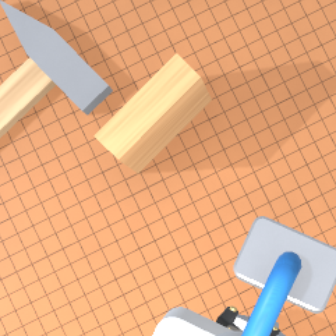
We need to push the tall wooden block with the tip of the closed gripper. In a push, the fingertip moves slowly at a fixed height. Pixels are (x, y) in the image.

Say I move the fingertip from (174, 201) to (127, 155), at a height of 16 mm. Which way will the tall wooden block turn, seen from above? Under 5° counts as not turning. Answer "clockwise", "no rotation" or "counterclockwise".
clockwise
